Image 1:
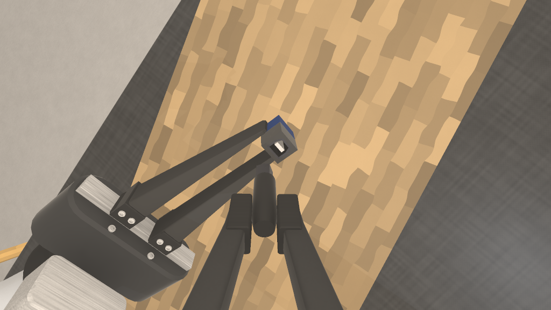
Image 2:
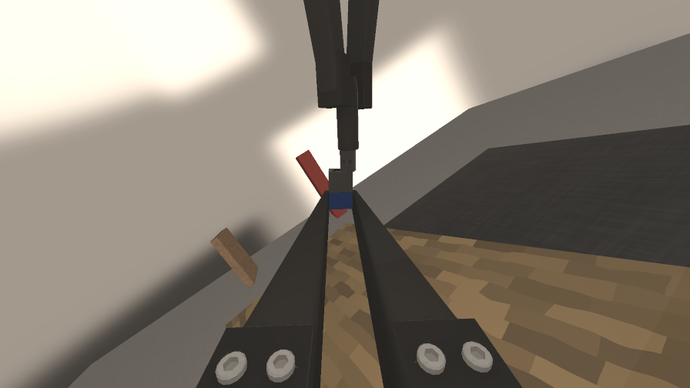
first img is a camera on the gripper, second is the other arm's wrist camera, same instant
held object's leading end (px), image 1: (264, 169)
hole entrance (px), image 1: (279, 148)
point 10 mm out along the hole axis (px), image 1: (280, 156)
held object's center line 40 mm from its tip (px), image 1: (264, 215)
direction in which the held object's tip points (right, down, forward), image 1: [-0.02, -0.47, 0.88]
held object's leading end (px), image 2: (348, 170)
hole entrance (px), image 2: (340, 170)
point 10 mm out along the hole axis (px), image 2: (340, 154)
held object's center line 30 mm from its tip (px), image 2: (347, 115)
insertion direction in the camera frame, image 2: [0.00, 0.97, 0.25]
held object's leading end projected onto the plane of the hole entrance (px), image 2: (348, 173)
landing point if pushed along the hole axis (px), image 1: (264, 167)
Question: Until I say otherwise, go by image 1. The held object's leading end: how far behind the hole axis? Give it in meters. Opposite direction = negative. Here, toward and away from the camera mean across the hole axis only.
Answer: 0.012
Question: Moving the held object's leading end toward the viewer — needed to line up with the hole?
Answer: yes
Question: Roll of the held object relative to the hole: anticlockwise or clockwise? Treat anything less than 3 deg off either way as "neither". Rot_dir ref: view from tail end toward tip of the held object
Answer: clockwise
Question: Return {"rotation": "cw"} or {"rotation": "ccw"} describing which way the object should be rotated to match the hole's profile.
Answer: {"rotation": "ccw"}
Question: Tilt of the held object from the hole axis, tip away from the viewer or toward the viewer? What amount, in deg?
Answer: away, 1 deg
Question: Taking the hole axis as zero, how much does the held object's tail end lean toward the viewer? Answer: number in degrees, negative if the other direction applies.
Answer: 1
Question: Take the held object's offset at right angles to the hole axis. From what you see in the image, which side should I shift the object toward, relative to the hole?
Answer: The right
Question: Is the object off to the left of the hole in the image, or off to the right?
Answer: It's off to the left.
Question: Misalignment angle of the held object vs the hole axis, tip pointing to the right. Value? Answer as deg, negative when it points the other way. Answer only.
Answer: 2
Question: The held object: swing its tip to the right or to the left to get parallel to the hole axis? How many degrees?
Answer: left, 2 deg
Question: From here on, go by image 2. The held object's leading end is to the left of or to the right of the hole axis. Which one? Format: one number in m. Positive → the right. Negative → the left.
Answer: 0.005
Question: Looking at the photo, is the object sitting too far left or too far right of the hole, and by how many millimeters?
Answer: Too far right, 5 mm
